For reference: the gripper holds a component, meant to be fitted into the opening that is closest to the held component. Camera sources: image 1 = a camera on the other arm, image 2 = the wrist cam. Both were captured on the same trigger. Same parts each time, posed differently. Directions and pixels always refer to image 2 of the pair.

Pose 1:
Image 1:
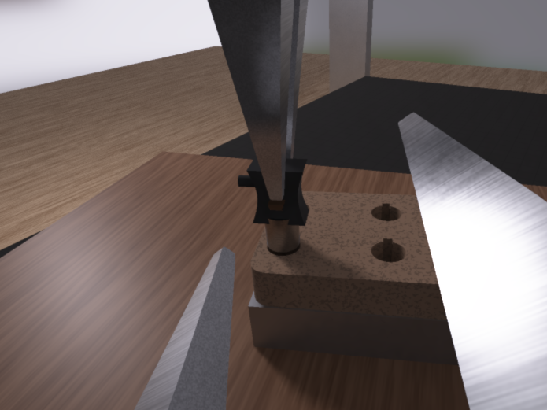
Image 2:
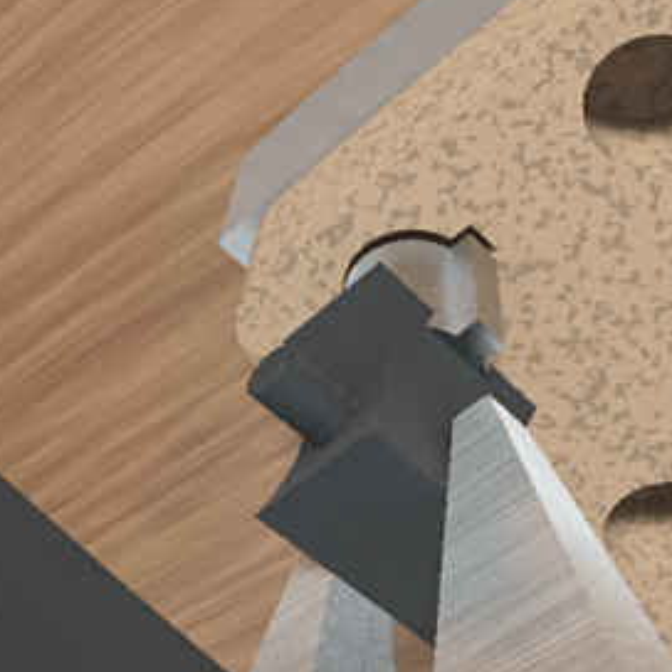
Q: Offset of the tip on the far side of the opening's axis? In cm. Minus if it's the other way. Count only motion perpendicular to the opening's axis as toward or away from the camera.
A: 0.00

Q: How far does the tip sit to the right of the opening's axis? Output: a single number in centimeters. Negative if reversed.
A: 0.00
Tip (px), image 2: (412, 298)
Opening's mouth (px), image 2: (412, 291)

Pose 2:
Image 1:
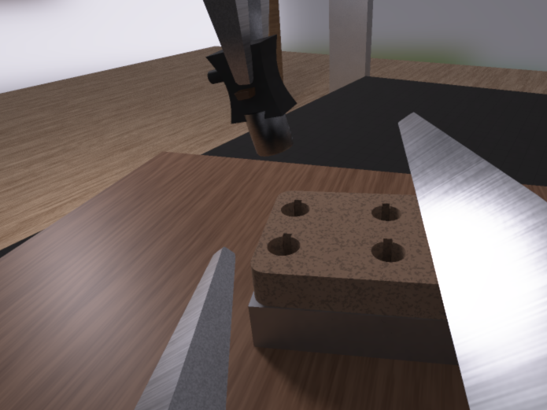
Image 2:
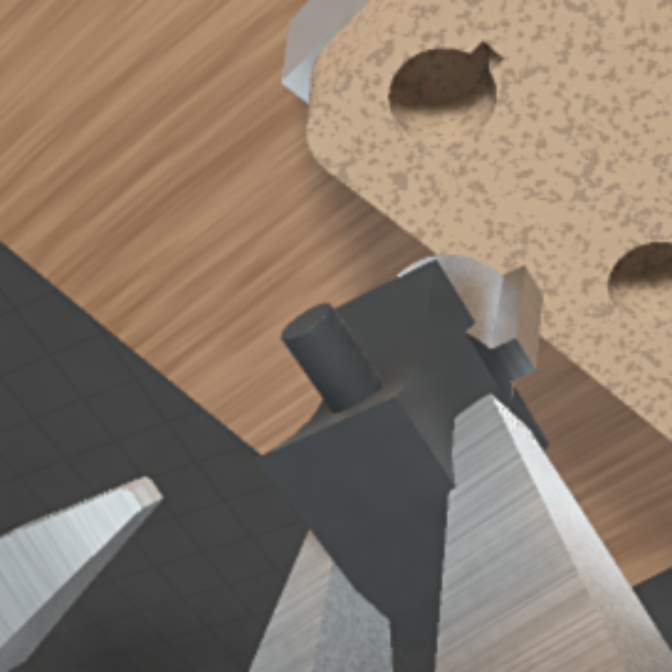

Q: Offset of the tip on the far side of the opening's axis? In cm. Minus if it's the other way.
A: 0.24

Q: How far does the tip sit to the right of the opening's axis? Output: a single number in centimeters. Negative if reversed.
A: -0.23
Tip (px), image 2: (453, 315)
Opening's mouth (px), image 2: (442, 96)
